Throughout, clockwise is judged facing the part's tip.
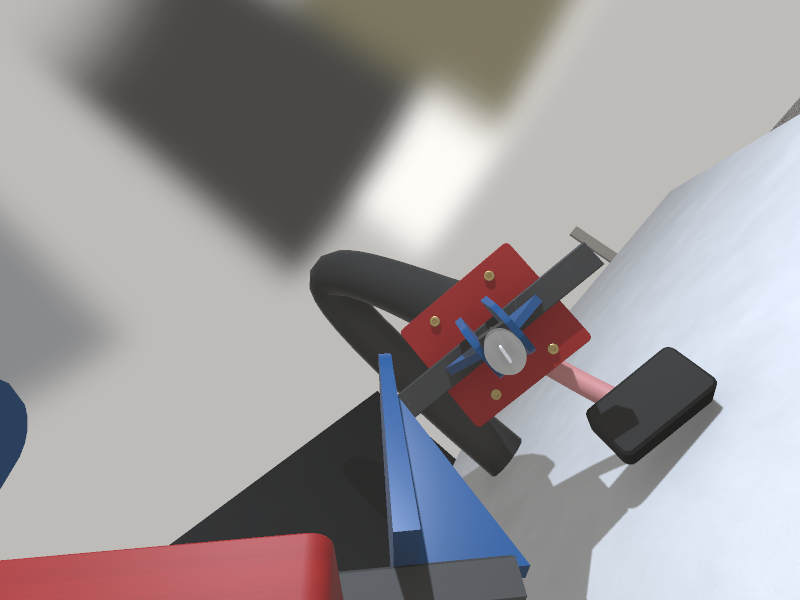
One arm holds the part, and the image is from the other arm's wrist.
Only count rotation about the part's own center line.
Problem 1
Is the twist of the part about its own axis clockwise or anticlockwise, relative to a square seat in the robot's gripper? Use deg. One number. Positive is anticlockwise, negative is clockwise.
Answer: -5
